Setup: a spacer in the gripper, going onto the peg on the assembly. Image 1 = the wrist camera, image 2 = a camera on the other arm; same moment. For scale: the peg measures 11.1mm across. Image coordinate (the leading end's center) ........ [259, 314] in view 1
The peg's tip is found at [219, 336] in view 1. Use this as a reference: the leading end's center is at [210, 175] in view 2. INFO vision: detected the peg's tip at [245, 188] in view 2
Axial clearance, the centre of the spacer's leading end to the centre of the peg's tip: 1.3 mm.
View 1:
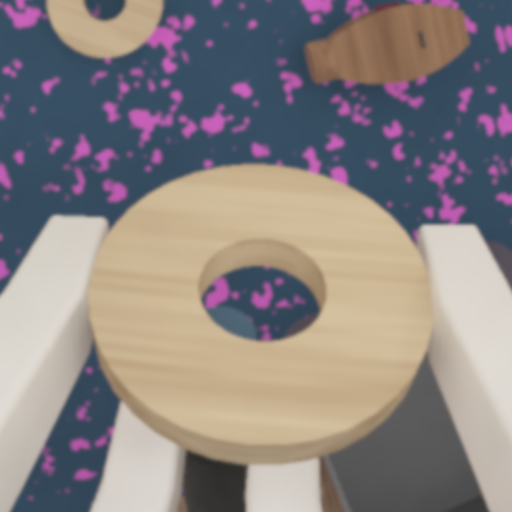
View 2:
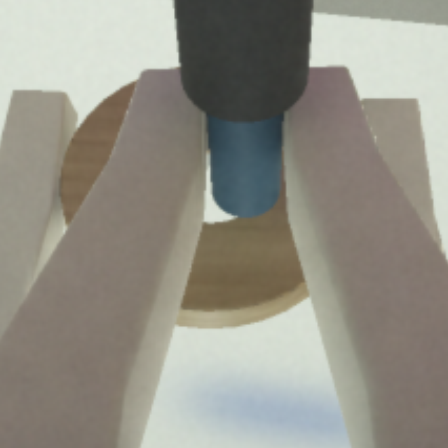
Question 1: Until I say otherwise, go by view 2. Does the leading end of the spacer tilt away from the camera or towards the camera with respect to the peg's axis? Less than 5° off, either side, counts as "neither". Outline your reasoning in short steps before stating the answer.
Leading end at [210, 175]
10 mm back along its center line: [209, 207]
If it were straight, that would be at [212, 207]
The difference has a component of 0.0 px away from the camera
At about 4.8 px/mm, that's 0.0 / 4.8 = 0.0 mm
Its back end leans asin(0.0 / 10) = 0° that way
=> neither

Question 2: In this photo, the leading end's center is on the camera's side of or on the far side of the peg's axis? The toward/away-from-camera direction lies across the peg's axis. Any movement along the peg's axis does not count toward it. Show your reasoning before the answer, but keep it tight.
View 2: leading end at [210, 175], peg at [245, 188]
View 1: leading end at [259, 314], peg at [219, 336]
Let g be the gap along the axis, d the offset away from view 2's camera, and s the offset to the right in view 2
s ≈ -5.6 mm
In view 2 it looks -2.3 mm out along the axis: 0.55 g - 0.84 d - 0.03 s = -2.3
In view 1 it looks 3.1 mm out along the axis: 0.55 g + 0.83 d + 0.14 s = 3.1
Solving: g = 1.3 mm, d = 3.8 mm
=> Far side
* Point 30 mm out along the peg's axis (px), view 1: [213, 200]
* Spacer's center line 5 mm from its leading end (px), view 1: [262, 294]
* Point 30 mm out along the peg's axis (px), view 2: [246, 274]
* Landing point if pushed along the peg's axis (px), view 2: [210, 170]
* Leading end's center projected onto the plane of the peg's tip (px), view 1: [259, 319]

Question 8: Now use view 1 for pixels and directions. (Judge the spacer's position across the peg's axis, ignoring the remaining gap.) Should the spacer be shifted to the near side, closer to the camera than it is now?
Yes

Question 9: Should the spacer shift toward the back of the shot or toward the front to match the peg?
Toward the front

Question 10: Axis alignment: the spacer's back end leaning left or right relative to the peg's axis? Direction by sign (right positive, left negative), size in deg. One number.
3
